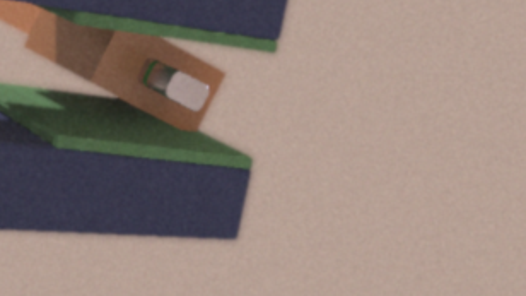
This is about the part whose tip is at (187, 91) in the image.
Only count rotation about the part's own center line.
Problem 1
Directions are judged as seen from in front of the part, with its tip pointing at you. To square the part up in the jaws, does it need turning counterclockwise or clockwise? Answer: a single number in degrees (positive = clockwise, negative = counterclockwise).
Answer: -18
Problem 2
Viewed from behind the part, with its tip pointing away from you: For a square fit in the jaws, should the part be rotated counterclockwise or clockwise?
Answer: clockwise
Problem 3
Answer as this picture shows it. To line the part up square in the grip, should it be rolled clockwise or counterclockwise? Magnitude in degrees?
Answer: counterclockwise, 18 deg
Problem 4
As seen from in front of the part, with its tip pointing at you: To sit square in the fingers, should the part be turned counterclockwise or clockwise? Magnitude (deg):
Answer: counterclockwise, 18 deg
